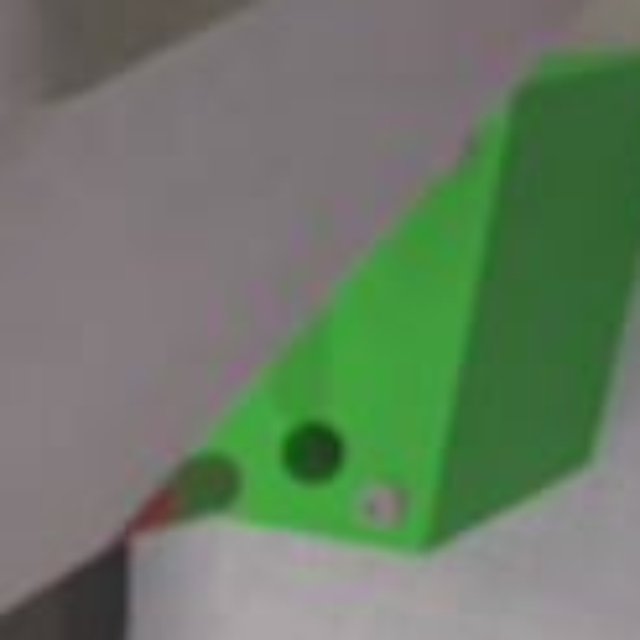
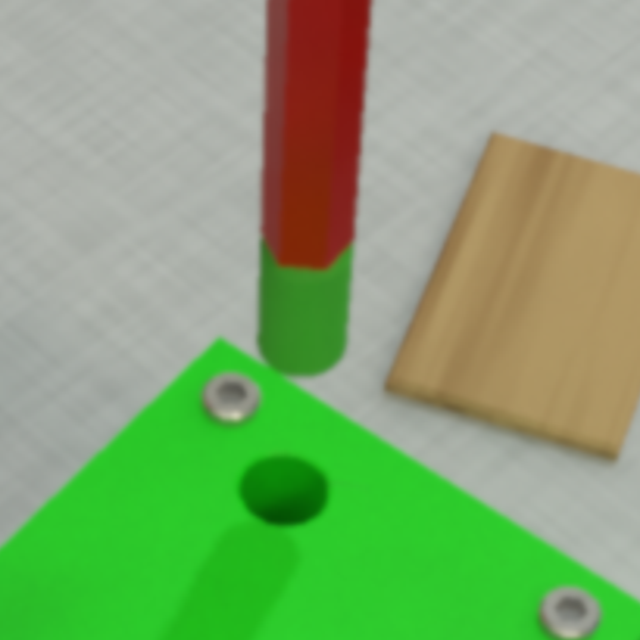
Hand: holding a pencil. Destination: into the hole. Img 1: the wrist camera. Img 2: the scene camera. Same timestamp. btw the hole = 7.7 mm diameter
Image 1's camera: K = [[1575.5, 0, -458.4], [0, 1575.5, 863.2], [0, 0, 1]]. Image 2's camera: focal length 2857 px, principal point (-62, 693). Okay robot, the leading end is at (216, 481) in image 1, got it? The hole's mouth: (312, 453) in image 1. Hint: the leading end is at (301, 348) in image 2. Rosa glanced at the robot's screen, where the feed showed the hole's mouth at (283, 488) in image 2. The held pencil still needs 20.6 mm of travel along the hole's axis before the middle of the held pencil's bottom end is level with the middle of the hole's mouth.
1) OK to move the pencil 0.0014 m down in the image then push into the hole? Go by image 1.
No. Swing the pencil's back end 3.6 deg down in the image and 3.2 deg farther from the camera, pivoting on its leading end. Then make that move, and push it straight in.
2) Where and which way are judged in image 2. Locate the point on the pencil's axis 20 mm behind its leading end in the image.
(309, 187)
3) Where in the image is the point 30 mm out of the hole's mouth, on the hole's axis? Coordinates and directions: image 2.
(317, 257)
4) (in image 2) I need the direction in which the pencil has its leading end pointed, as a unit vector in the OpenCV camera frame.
[0.08, 0.49, 0.87]
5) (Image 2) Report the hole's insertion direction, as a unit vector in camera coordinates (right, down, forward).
[0.02, 0.53, 0.84]
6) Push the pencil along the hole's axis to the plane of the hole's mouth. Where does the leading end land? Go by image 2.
(279, 501)
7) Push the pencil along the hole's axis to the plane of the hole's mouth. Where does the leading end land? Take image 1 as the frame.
(309, 442)
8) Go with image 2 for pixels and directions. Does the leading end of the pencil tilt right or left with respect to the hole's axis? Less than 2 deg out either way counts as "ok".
Right
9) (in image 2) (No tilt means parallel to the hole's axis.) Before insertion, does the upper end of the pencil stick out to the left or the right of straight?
left
